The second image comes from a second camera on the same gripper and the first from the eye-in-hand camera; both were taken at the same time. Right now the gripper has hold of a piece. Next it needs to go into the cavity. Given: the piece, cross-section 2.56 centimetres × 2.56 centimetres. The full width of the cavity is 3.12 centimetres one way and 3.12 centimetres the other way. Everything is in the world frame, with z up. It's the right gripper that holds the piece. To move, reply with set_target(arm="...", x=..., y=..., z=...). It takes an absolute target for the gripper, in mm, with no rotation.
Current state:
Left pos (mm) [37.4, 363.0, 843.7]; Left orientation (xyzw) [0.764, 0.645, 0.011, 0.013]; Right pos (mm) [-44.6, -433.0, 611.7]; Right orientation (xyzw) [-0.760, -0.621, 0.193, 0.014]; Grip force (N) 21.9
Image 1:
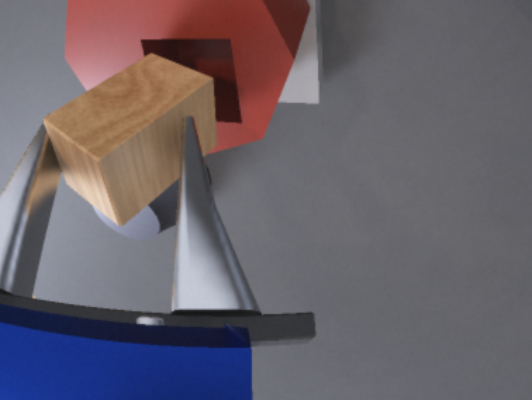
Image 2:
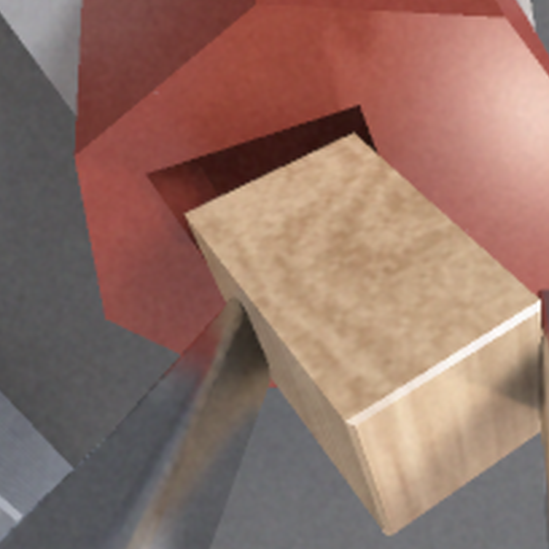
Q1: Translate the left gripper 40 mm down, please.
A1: set_target(arm="left", x=37.4, y=363.0, z=803.7)
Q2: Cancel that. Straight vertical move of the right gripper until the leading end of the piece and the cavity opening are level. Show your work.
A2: Now at [-44.6, -433.0, 611.7]
Move by [0.0, 0.0, -7.0]
x: -44.6 + 0.0 = -44.6
y: -433.0 + 0.0 = -433.0
z: 611.7 - 7.0 = 604.7
Answer: set_target(arm="right", x=-44.6, y=-433.0, z=604.7)
